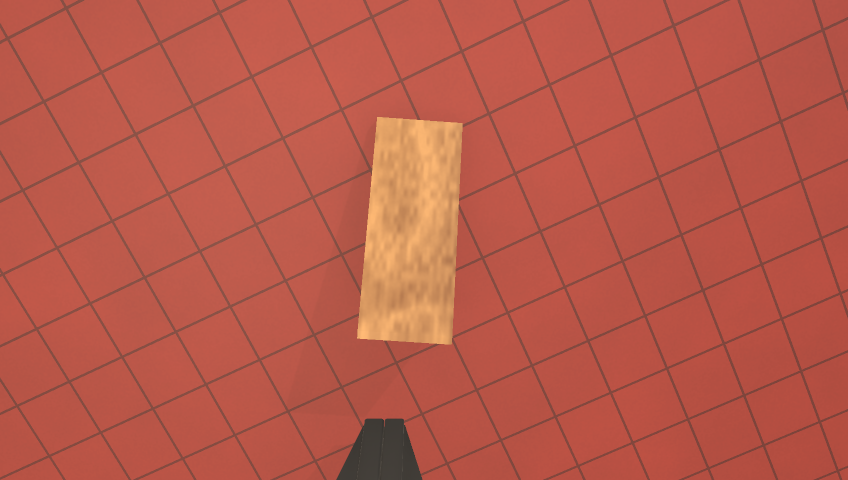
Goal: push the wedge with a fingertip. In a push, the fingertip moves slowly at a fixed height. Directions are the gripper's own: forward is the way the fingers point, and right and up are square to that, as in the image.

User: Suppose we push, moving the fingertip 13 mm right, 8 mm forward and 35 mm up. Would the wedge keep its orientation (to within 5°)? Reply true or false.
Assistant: false

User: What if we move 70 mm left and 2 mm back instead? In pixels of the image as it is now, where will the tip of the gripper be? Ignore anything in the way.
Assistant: [129, 435]
